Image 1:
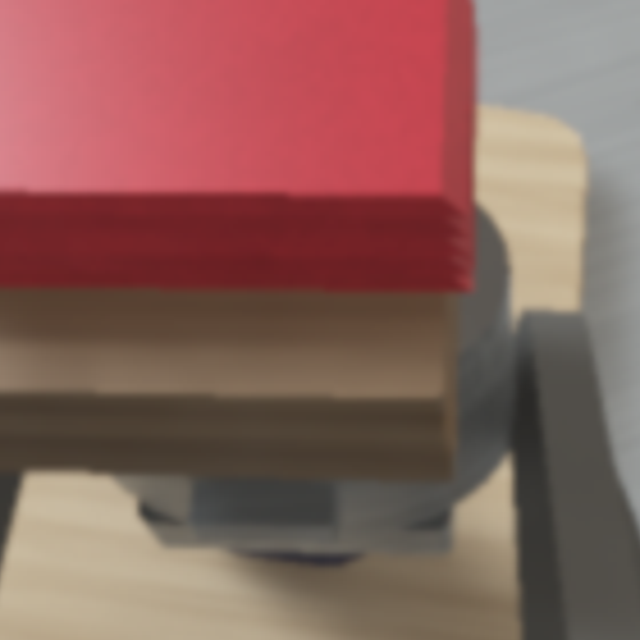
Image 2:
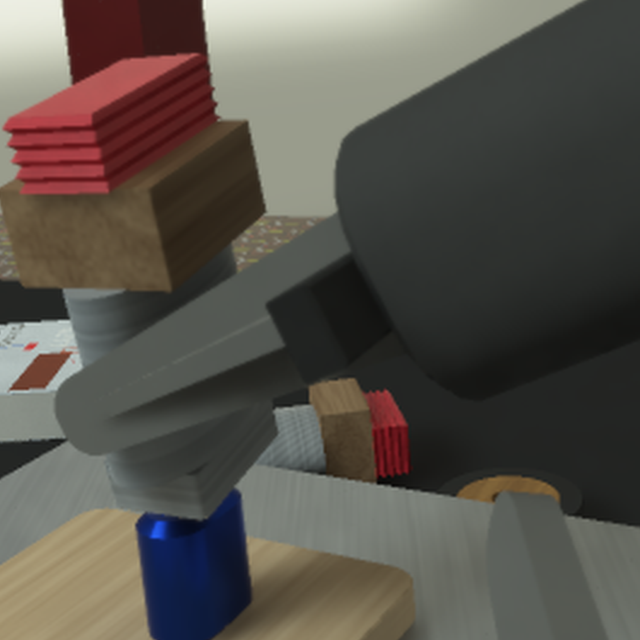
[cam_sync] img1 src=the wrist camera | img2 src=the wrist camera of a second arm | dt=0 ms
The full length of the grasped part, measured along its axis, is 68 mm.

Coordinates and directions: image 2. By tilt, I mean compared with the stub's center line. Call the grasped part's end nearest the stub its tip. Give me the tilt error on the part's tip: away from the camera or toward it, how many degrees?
Away from the camera, 7°

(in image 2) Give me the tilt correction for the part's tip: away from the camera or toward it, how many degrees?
Toward the camera, 7°

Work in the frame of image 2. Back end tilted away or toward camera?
toward

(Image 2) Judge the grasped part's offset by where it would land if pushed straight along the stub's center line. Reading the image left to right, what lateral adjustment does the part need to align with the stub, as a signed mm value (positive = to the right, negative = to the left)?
-3 mm

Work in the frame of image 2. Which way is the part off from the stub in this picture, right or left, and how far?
Right, 3 mm

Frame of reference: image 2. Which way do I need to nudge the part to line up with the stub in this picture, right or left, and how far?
Left, 3 mm

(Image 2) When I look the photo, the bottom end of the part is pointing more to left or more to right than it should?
right

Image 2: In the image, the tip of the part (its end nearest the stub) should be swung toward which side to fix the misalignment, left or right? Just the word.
left

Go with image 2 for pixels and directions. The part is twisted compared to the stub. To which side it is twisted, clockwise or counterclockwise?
Counterclockwise
